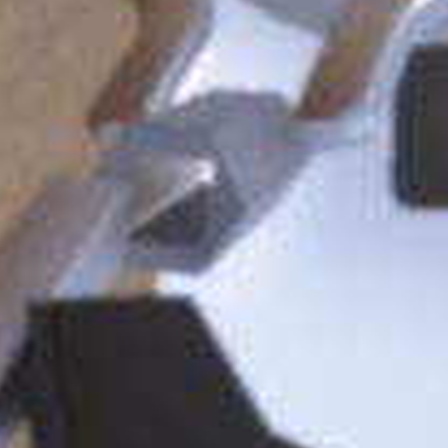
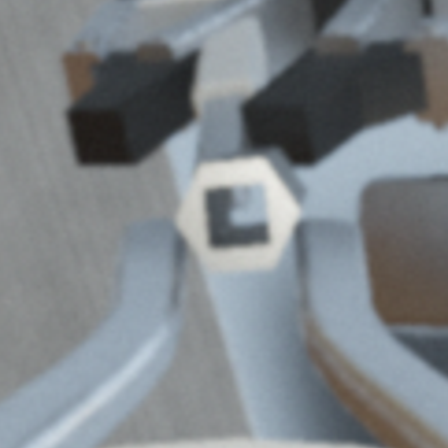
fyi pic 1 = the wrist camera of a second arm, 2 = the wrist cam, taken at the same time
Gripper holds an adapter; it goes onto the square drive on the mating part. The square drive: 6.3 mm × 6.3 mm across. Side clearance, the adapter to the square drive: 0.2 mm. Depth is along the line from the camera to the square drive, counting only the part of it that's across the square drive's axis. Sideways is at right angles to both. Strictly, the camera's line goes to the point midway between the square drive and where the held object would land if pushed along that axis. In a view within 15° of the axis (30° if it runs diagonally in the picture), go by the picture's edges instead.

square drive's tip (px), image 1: (95, 206)
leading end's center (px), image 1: (164, 201)
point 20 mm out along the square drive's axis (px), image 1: (169, 99)
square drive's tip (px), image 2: (220, 193)
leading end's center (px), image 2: (256, 195)
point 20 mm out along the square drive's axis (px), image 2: (214, 259)
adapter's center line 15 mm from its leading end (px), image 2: (247, 205)
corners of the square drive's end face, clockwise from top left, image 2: (196, 178), (236, 172), (244, 209), (204, 215)
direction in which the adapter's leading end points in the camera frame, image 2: [0.08, -0.09, 0.99]
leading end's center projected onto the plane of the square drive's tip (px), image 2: (256, 188)
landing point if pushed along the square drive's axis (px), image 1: (155, 216)
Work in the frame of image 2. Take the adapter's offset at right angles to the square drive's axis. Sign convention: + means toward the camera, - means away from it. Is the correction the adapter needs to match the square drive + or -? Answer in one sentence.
The correction is -.
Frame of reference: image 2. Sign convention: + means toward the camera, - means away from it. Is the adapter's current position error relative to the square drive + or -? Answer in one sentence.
The error is +.
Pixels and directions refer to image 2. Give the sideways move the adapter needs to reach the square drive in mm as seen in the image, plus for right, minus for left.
-5 mm
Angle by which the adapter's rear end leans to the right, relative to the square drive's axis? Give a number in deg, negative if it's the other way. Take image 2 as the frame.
-4
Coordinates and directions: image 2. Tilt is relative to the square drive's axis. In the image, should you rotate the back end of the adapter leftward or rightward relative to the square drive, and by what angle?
Rightward, 4°
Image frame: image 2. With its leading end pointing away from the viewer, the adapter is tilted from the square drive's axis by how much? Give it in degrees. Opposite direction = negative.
18
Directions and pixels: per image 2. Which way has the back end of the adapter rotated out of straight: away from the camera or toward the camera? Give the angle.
Toward the camera, 18°
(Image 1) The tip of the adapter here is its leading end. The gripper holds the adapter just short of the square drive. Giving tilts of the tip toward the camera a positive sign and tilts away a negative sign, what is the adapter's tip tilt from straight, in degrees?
+17°
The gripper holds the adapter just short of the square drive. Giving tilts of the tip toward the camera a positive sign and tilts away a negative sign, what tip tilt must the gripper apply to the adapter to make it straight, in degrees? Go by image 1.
-17°
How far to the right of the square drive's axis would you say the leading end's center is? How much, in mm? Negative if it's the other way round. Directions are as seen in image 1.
4
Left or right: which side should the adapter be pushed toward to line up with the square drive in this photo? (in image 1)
left
